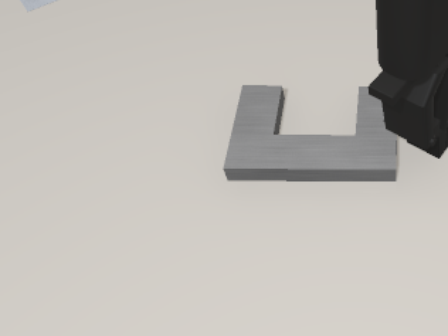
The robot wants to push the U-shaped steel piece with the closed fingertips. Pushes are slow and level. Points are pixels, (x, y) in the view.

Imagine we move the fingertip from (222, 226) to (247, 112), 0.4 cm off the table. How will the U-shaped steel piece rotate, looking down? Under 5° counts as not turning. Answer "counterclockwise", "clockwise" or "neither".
clockwise
